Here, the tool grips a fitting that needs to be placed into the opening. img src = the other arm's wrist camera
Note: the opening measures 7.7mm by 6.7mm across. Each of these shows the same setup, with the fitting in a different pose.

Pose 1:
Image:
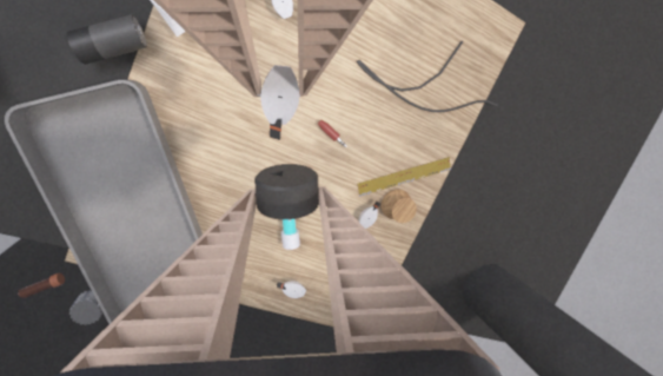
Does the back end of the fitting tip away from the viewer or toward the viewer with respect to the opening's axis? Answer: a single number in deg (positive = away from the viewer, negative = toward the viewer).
-6
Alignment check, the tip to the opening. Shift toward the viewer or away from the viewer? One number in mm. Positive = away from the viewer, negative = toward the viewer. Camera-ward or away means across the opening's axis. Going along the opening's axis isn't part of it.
-1.7
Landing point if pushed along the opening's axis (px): (278, 172)

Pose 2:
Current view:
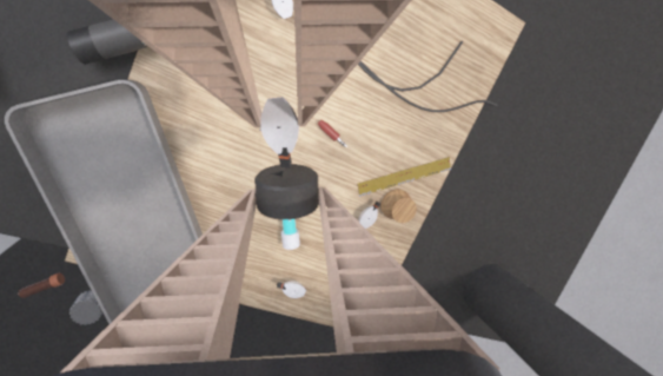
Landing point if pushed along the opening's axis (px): (288, 173)

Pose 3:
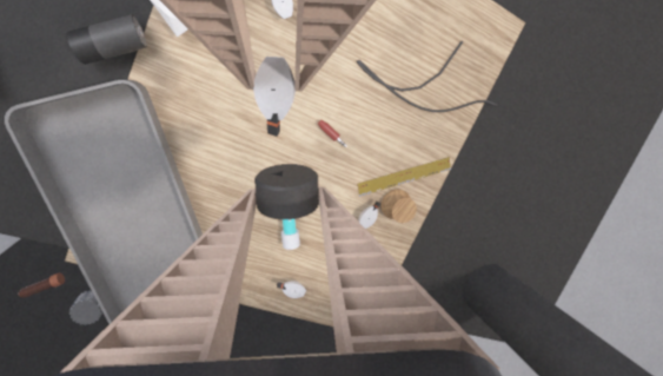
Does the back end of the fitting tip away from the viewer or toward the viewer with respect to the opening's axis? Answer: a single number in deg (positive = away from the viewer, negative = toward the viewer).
-3
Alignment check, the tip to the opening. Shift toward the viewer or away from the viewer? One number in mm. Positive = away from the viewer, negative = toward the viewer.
+6.1
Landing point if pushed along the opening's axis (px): (277, 178)

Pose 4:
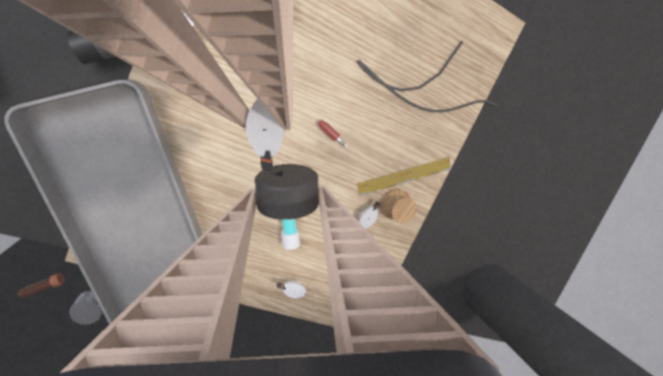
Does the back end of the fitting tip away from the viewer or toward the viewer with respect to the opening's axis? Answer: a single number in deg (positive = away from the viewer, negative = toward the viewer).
0
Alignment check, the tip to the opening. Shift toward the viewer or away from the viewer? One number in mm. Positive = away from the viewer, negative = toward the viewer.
+2.0
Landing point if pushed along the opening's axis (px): (268, 175)

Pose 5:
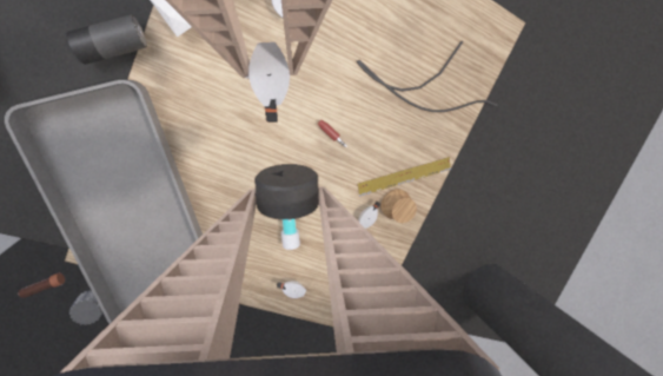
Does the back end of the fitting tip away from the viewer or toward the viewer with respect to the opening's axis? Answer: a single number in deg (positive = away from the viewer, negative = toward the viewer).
+2
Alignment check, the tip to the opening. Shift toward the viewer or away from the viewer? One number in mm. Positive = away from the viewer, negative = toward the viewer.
+4.0
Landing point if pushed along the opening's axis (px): (277, 177)

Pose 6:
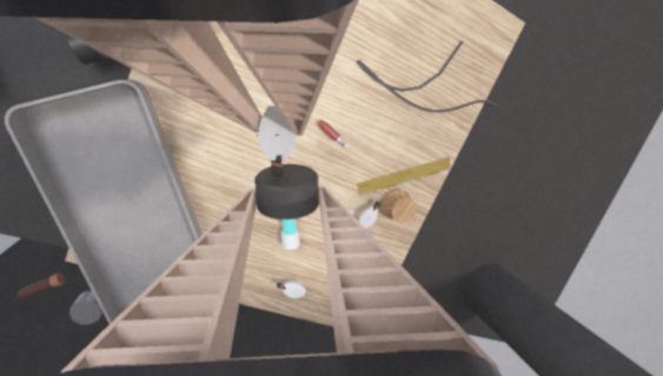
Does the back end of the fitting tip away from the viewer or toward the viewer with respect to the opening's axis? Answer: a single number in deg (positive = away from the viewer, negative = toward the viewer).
-2
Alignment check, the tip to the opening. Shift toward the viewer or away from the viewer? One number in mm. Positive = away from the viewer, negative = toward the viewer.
+0.4
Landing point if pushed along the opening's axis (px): (278, 173)

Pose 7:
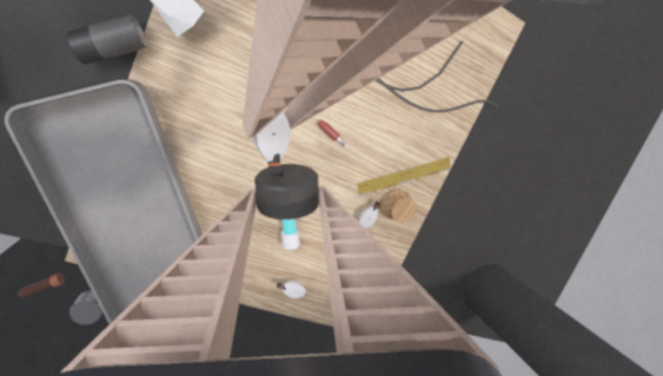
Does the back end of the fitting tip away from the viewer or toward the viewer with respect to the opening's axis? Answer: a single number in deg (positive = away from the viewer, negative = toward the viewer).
0
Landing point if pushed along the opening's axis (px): (275, 173)

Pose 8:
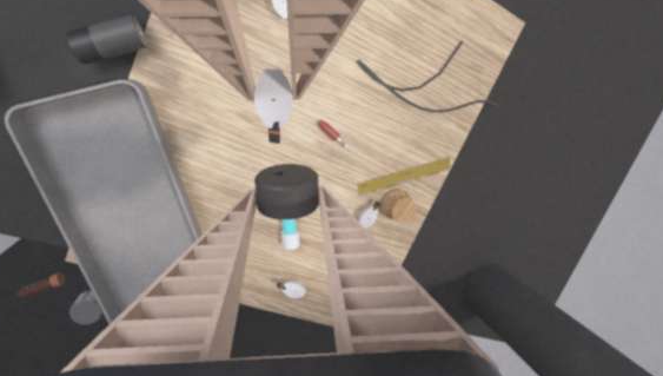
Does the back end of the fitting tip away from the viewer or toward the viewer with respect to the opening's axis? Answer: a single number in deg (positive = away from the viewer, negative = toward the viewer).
0
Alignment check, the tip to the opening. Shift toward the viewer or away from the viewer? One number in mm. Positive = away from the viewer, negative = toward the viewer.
0.0
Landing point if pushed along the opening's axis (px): (278, 173)
